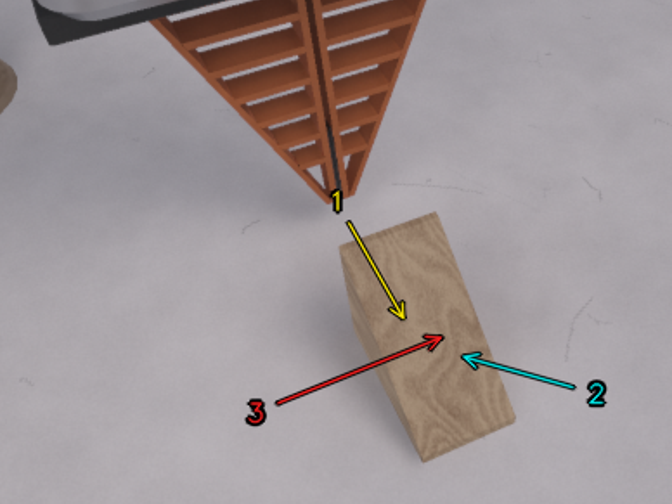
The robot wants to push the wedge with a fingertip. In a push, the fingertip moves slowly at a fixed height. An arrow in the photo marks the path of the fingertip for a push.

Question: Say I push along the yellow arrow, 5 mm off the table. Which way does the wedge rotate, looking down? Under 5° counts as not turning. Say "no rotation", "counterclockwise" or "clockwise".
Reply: no rotation
